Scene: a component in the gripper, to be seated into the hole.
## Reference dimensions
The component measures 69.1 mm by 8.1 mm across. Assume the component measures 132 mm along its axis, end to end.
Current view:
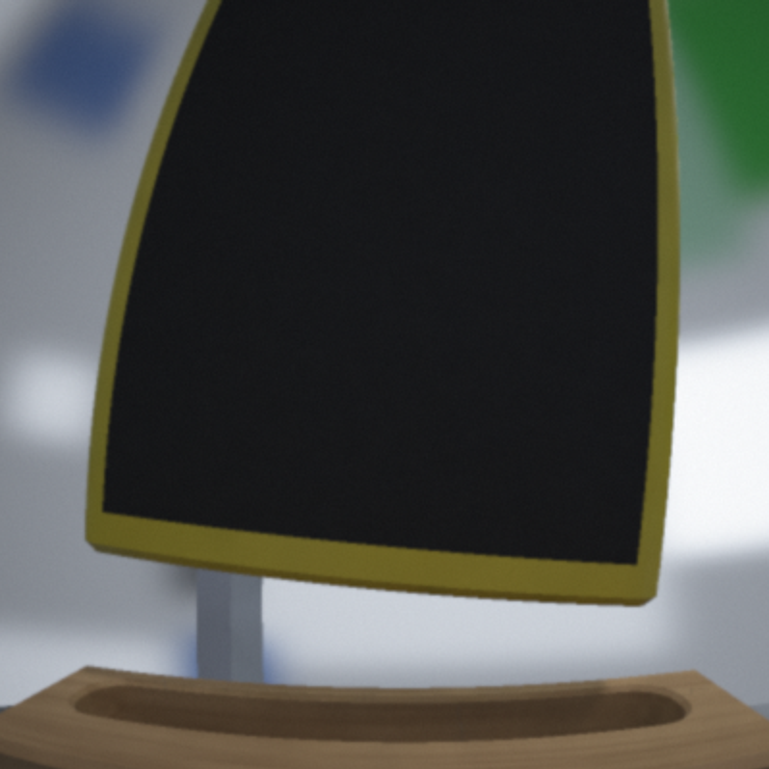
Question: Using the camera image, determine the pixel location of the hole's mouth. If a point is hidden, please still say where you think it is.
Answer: [366, 716]
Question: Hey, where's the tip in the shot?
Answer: [357, 582]
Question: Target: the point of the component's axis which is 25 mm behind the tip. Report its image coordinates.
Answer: [377, 359]
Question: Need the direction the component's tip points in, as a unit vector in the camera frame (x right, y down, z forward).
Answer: [-0.09, 1.00, 0.00]
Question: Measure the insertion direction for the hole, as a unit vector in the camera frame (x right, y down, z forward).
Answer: [0.00, 1.00, -0.01]
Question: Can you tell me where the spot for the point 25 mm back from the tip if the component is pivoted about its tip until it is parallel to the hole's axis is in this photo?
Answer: [357, 360]
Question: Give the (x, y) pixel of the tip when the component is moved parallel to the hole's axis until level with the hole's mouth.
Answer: [362, 703]
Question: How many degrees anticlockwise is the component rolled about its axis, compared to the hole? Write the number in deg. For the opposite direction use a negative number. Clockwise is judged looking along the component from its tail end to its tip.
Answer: 0
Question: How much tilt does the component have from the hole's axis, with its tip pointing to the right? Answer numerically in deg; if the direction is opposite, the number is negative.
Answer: -5
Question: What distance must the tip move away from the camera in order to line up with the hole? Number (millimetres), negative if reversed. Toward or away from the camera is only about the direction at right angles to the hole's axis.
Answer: -4.0
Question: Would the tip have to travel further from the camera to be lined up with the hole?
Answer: No
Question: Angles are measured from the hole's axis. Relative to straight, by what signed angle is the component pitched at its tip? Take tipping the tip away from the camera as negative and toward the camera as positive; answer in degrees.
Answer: -2°
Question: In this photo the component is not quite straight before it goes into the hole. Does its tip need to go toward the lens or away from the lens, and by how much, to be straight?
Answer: Toward the lens, 2°
